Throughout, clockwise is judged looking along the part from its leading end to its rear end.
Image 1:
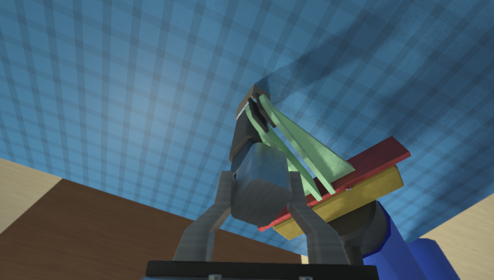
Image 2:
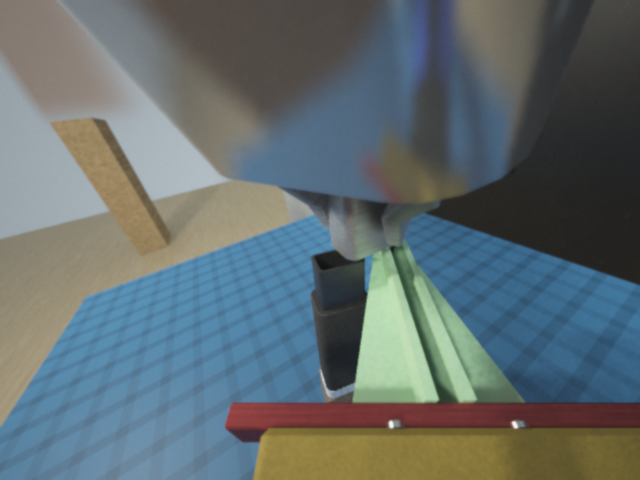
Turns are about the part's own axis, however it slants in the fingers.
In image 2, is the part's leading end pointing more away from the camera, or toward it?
Away
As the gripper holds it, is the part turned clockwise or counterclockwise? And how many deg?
Counterclockwise, 27°
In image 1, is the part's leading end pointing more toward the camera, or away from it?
Away
